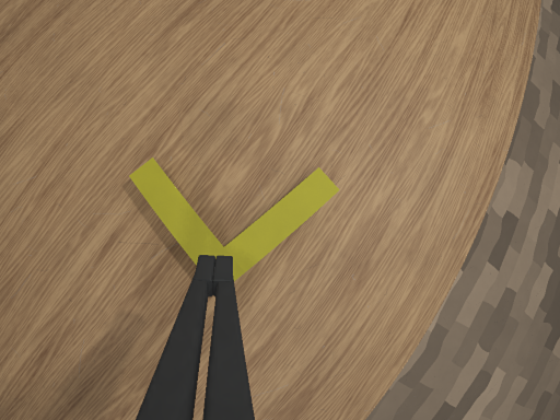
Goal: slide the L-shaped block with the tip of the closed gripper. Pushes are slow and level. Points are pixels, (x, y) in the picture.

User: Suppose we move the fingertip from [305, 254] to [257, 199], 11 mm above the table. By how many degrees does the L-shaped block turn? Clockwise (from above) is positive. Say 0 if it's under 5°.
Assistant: -23
